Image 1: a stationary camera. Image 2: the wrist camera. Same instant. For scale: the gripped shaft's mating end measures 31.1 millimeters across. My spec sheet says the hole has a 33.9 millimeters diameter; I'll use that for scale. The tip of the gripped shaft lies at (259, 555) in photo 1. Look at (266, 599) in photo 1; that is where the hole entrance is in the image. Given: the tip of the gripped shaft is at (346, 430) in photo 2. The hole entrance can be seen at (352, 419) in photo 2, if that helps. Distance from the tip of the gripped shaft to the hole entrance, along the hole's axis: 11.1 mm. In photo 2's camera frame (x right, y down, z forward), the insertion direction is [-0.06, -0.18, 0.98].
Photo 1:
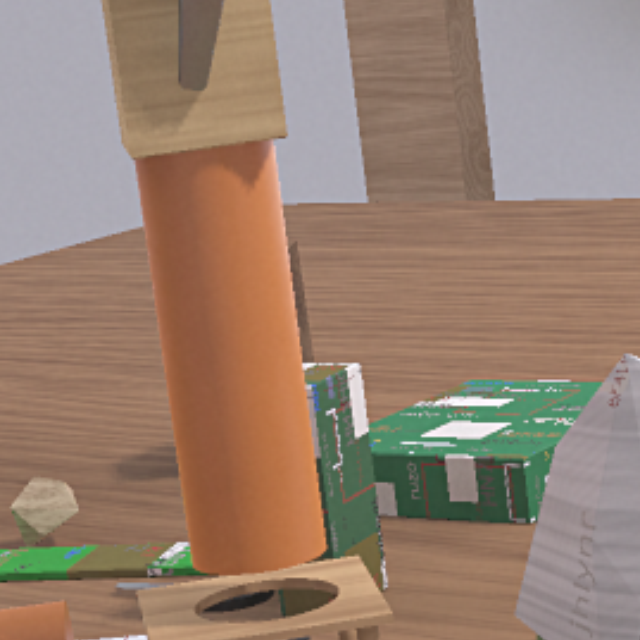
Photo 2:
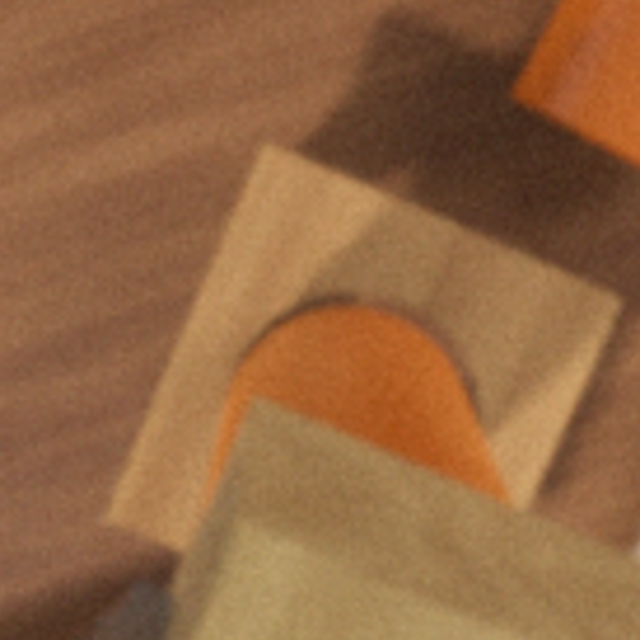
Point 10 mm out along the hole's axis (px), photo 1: (261, 558)
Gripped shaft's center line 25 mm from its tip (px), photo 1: (245, 449)
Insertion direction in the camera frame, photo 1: [0.13, 0.96, 0.24]
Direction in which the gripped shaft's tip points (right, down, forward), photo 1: [0.13, 0.96, 0.23]
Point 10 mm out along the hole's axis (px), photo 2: (354, 435)
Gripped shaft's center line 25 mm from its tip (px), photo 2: (350, 474)
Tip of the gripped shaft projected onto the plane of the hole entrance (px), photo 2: (345, 413)
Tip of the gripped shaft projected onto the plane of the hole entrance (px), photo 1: (265, 601)
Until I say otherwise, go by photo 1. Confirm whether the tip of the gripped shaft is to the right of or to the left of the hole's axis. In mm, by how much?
0.3 mm left
